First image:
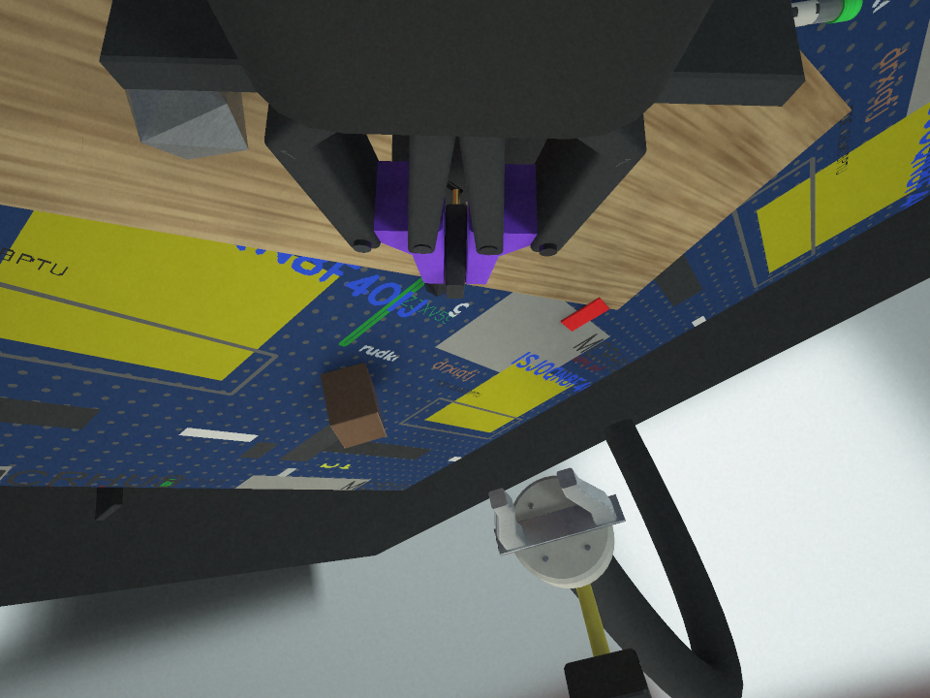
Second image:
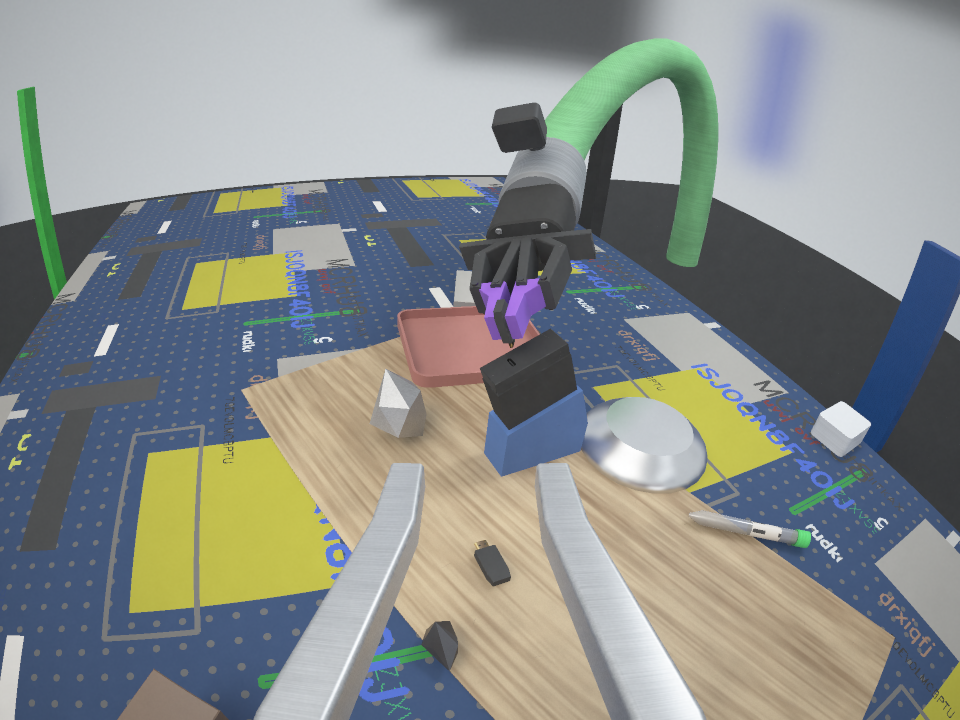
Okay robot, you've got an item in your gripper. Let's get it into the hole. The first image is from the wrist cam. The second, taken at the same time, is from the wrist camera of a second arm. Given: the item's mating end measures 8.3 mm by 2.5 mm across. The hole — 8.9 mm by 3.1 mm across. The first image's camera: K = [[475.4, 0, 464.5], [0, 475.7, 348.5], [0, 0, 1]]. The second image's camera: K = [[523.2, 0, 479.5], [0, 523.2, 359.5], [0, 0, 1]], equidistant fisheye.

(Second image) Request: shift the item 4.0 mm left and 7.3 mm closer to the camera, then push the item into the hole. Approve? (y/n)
No. Swing the item's back end 3° right, pivoting on its tip. Roll it 42° counterclockwise, as seen from its back end. Then make that move, and guide it straight in.
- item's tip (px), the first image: (456, 195)
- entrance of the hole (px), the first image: (453, 187)
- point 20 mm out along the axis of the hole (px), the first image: (454, 240)
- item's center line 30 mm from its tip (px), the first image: (455, 283)
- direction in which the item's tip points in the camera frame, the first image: [0.01, -0.97, 0.23]
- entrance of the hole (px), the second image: (511, 362)
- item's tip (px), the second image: (512, 343)
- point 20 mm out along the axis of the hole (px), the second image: (504, 339)
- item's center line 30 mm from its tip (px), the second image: (500, 308)
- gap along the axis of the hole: 8.6 mm
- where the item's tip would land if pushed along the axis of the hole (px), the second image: (515, 353)
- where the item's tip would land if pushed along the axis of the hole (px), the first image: (455, 172)
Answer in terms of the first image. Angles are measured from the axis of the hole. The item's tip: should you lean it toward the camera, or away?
away
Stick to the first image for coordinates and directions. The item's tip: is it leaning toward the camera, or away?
toward
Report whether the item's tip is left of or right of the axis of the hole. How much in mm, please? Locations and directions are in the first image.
right, 1.0 mm
